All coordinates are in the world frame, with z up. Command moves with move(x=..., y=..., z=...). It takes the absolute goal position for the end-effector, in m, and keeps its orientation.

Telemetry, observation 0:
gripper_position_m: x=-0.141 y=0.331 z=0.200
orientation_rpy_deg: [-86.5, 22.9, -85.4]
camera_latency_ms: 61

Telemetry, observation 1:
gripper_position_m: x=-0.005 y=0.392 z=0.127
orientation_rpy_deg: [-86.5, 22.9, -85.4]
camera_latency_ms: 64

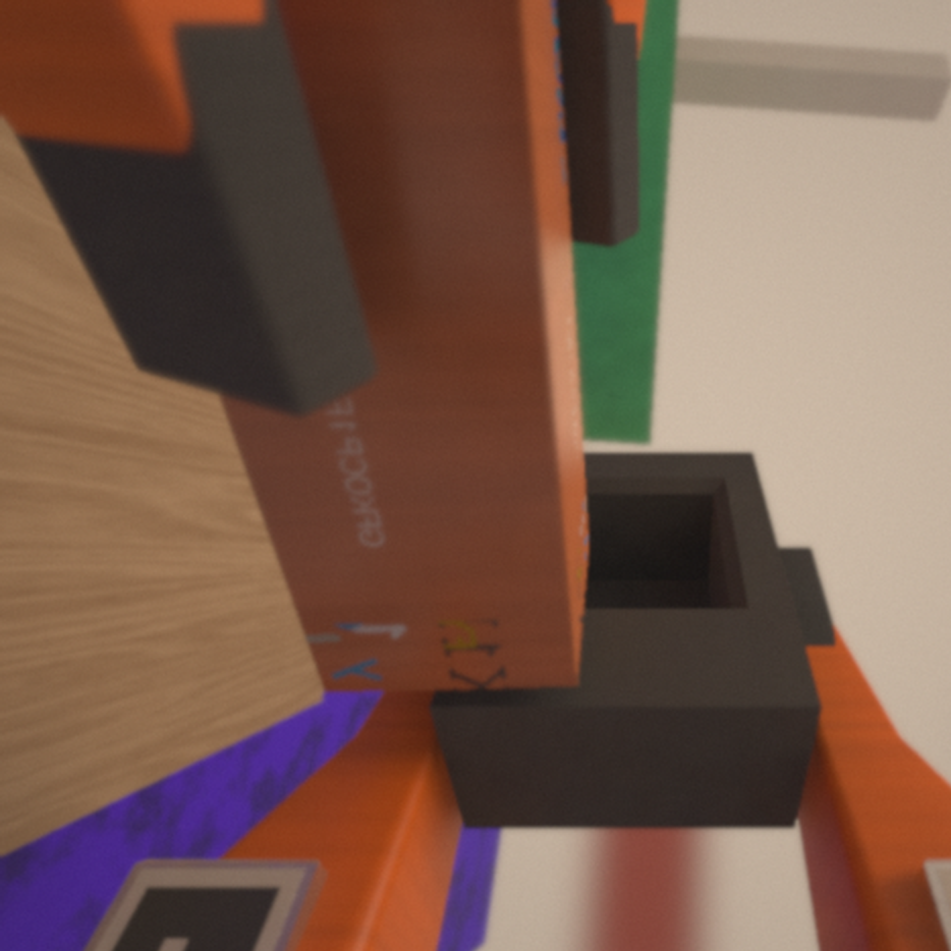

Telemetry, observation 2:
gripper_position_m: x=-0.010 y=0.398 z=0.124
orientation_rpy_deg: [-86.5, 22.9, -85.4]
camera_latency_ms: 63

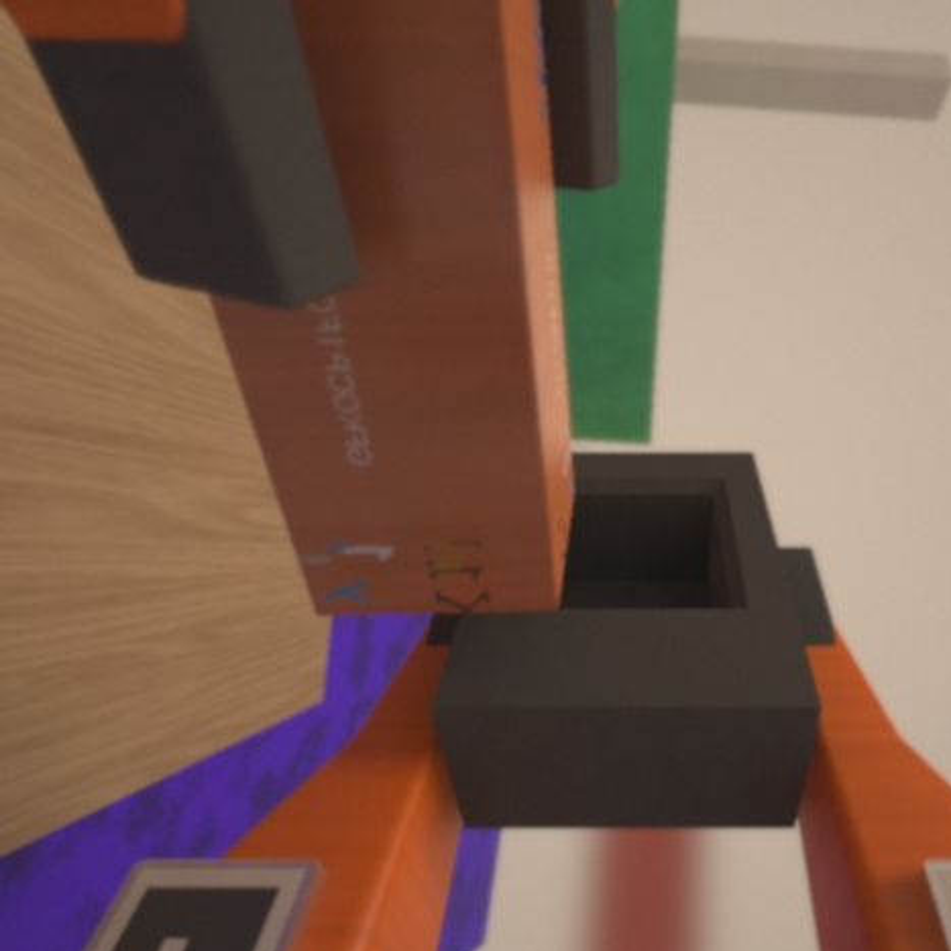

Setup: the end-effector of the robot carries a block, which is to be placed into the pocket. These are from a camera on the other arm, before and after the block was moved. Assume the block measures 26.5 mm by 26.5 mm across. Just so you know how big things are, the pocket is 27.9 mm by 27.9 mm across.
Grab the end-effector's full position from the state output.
x=-0.010 y=0.398 z=0.124
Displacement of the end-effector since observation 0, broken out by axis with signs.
x=0.131 y=0.067 z=-0.076
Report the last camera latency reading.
63 ms
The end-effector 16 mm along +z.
move(x=-0.010, y=0.398, z=0.140)
